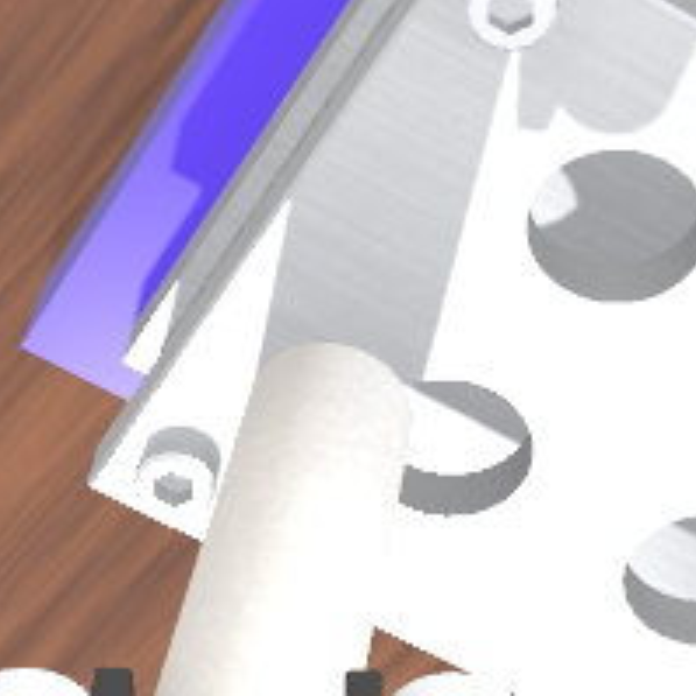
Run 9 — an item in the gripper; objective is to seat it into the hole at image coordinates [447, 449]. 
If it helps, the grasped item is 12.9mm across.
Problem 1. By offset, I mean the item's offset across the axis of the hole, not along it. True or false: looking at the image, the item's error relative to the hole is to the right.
False
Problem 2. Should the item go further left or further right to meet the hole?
right
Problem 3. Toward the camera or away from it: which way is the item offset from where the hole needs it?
Toward
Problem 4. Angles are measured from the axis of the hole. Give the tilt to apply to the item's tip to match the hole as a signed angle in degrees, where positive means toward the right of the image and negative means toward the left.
-4°
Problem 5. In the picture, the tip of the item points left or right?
right
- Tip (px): (330, 411)
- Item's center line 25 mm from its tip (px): (270, 649)
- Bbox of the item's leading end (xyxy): [249, 342, 412, 478]
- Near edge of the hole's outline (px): (455, 379)
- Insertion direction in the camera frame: [0.05, -0.40, 0.91]
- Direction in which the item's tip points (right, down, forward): [0.11, -0.39, 0.92]
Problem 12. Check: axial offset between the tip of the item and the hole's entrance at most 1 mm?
Yes
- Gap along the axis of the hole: 1 mm
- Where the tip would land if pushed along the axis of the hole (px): (331, 406)
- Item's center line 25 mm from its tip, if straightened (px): (295, 655)
